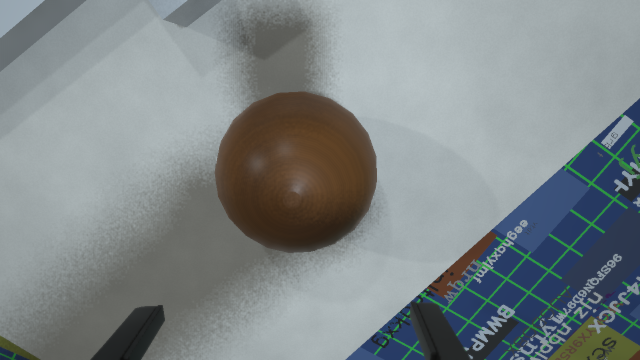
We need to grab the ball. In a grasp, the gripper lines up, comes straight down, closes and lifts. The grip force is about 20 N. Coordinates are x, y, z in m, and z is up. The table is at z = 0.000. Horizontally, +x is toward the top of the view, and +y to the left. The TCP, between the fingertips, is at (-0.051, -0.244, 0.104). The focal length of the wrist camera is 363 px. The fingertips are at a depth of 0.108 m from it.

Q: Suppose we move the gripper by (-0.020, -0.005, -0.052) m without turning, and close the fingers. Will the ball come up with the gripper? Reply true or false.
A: false
